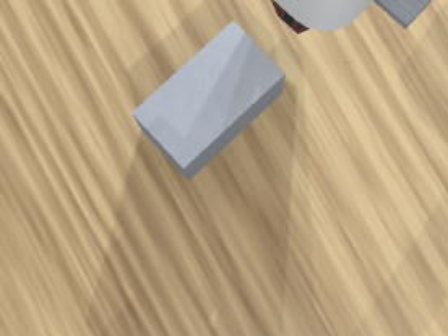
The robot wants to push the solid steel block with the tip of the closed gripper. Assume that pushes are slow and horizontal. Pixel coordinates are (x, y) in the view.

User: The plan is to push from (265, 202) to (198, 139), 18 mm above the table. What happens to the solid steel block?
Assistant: It slides, and turns clockwise by about 25° (seen from above).
